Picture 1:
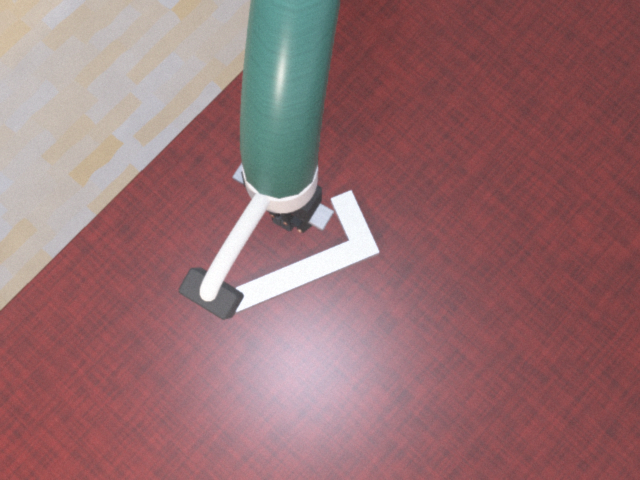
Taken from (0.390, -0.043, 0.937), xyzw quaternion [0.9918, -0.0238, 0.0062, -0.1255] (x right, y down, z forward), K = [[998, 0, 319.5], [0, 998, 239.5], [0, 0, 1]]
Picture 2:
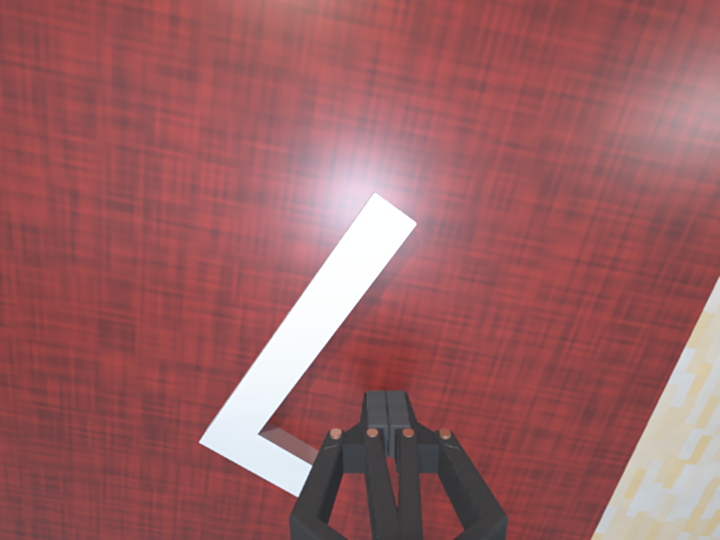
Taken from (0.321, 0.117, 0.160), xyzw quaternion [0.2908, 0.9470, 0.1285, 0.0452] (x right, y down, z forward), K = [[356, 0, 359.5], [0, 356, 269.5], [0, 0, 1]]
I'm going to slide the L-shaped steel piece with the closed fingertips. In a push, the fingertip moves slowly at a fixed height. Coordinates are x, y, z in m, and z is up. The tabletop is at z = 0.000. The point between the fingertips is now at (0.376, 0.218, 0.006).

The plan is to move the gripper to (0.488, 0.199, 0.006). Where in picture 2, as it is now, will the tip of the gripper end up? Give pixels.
(192, 478)

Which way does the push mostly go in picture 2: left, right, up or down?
left

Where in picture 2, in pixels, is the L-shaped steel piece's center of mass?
(296, 368)

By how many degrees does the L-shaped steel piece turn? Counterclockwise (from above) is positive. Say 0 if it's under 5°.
-32
